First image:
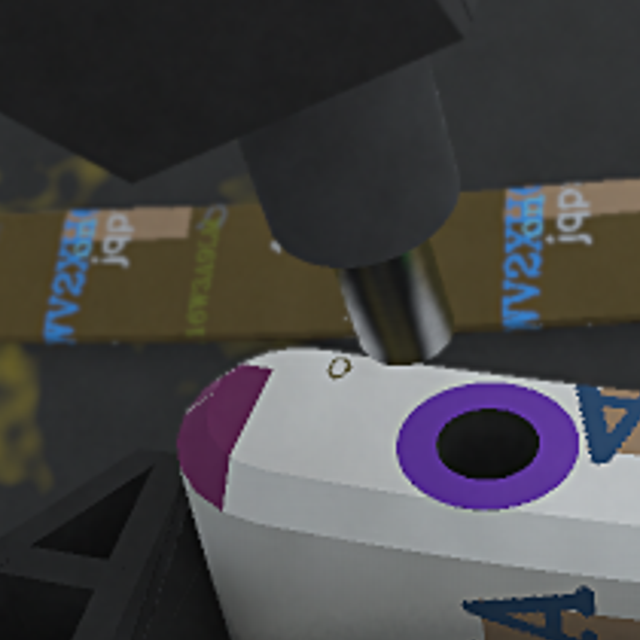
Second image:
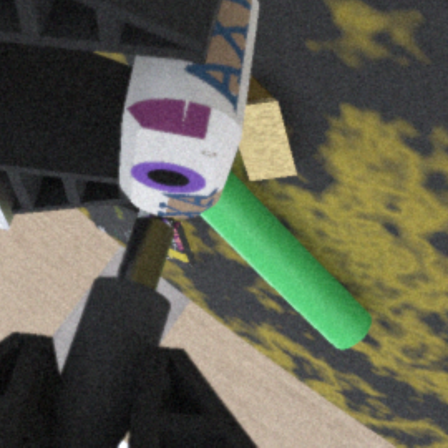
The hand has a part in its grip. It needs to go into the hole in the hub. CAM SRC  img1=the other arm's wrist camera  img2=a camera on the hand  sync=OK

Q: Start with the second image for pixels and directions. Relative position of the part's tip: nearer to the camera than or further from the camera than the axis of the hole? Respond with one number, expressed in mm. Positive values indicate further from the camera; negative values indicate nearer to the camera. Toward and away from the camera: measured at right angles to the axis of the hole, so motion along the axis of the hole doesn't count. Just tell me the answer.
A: -4
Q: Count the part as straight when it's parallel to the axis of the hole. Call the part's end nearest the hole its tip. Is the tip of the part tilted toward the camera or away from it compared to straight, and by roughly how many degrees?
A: Away from the camera, 6°
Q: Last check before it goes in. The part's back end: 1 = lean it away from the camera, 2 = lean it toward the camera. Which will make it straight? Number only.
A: 1
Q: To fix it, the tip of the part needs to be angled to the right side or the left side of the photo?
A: It needs to be angled to the left side.
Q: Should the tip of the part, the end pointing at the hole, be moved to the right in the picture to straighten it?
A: No
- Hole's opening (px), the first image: (487, 443)
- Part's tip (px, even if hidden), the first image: (410, 339)
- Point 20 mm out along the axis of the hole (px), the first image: (462, 168)
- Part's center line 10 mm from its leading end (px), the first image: (367, 210)
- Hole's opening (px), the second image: (168, 177)
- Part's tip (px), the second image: (156, 222)
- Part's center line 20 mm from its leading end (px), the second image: (110, 358)
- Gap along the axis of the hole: 8 mm
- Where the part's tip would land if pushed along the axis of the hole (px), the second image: (166, 167)
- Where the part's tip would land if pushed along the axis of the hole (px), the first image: (424, 441)
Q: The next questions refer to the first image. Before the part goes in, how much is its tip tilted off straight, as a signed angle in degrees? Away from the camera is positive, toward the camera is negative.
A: +6°
